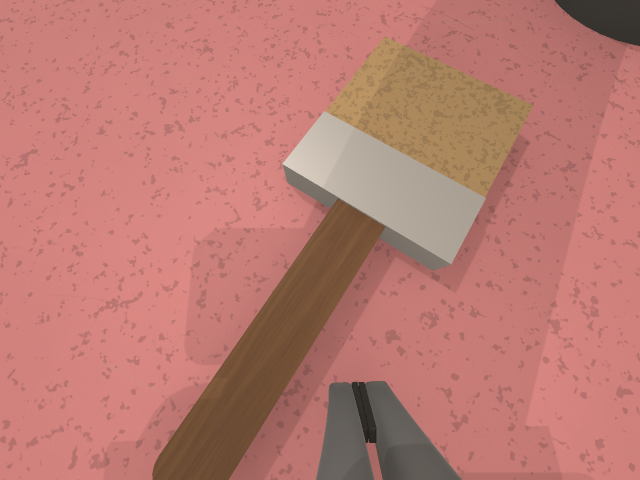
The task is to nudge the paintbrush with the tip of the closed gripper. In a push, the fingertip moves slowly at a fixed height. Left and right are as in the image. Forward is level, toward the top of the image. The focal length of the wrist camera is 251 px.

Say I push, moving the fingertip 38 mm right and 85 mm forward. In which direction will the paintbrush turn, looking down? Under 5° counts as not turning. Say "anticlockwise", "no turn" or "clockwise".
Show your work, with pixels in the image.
The push goes from [357, 387] to [448, 141].
In the image, it goes mostly up.
The center of mass is at [371, 198].
The push's line passes right of the center of mass.
Pushing up, right of the center of mass, turns it counterclockwise.
Answer: anticlockwise
